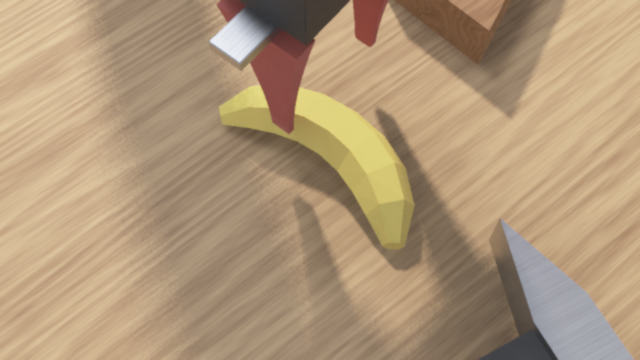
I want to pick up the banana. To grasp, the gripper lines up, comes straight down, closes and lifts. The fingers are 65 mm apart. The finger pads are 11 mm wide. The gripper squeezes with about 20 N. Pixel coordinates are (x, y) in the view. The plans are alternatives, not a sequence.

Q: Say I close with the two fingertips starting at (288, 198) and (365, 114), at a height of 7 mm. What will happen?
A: It's held firmly, and lifts cleanly.

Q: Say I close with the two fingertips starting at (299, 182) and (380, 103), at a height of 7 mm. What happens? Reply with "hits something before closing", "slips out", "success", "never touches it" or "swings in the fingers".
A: success

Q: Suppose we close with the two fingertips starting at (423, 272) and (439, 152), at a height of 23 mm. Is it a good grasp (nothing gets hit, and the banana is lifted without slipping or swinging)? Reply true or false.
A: false

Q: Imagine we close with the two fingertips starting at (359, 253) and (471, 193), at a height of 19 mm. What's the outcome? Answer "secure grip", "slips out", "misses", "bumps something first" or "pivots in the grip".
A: misses
